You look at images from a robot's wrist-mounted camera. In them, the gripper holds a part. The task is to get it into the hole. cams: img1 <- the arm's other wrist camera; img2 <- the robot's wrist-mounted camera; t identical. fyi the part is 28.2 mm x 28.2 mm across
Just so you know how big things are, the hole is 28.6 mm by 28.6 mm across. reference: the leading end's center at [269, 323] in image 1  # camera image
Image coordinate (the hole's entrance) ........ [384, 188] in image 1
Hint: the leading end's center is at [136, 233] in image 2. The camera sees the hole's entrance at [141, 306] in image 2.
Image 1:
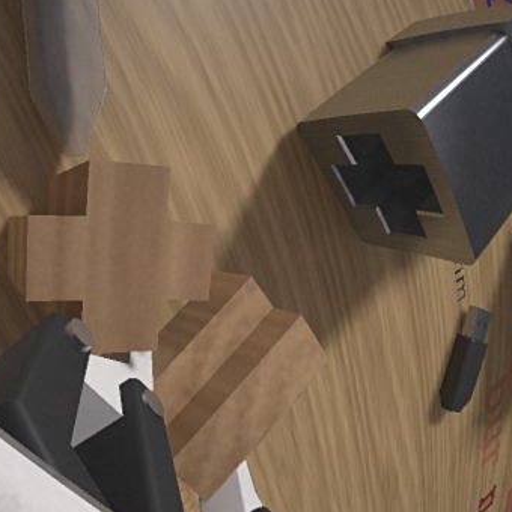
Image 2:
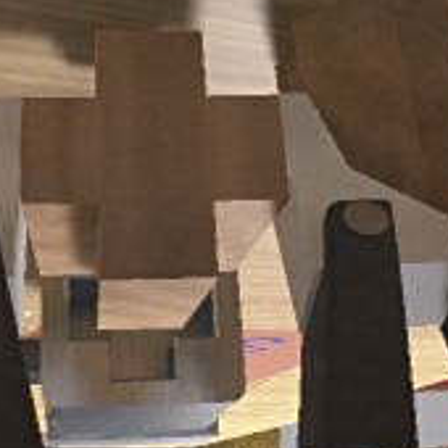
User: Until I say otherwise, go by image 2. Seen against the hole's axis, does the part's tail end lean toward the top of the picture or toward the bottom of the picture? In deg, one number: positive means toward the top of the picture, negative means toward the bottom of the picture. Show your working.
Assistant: Leading end at [136, 233]
30 mm back along its center line: [150, 166]
If it were straight, that would be at [150, 145]
The difference has a component of 20.3 px toward the bottom of the picture
At about 8.08 px/mm, that's 20.3 / 8.08 = 2.5 mm
Its tail end leans asin(2.5 / 30) = 5° that way, so its leading end points toward the top of the picture
Answer: -5
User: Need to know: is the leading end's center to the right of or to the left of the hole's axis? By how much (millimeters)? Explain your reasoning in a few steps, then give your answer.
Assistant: Leading end at [136, 233], hole at [141, 306]
Gap along the axis ≈ 44.4 mm
Pushed straight in, it lands at [125, 307]
Its miss has a component of 16.0 px to the left
Scale that way ≈ 5.1 px/mm
Offset = 16.0 / 5.1 = 3.1 mm
Answer: left, 3.1 mm
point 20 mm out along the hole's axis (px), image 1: [334, 238]
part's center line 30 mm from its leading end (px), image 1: [172, 431]
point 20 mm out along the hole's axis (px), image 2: [147, 277]
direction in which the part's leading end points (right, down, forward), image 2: [-0.02, 0.34, 0.94]
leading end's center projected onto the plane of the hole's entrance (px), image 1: [390, 199]
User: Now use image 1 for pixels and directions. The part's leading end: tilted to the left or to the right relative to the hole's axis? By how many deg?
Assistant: left, 3 degrees
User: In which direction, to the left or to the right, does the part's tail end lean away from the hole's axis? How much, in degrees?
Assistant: right, 3 degrees
